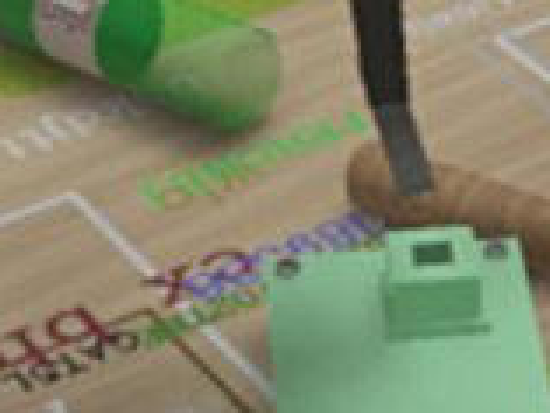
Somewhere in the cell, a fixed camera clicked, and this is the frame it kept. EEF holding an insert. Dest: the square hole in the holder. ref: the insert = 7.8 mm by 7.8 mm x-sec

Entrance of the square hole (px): (432, 253)

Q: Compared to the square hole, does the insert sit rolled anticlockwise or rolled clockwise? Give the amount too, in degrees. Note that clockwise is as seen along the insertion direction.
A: Unclear from this view: probably between 30° clockwise and 10° anticlockwise. I'd look again from closer, or from another side.

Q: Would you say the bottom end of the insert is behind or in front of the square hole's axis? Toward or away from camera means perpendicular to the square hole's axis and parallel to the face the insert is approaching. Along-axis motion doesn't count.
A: In front

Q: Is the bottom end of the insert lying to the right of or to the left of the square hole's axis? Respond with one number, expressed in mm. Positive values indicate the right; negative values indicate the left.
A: -2.5
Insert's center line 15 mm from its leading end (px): (395, 121)
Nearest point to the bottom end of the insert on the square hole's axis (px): (427, 161)
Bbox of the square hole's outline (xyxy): [410, 240, 454, 267]

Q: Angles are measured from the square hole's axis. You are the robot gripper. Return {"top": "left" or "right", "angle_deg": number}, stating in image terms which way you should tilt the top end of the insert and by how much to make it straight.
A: {"top": "right", "angle_deg": 15}

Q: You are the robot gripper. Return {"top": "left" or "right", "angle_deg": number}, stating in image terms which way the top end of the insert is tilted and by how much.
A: {"top": "left", "angle_deg": 15}

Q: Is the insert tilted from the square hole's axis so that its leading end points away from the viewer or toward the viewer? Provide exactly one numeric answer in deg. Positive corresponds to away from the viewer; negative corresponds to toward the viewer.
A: -15

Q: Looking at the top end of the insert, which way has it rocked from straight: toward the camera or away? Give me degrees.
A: Away from the camera, 15°
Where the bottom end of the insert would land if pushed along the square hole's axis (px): (422, 283)
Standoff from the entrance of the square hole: 23.1 mm
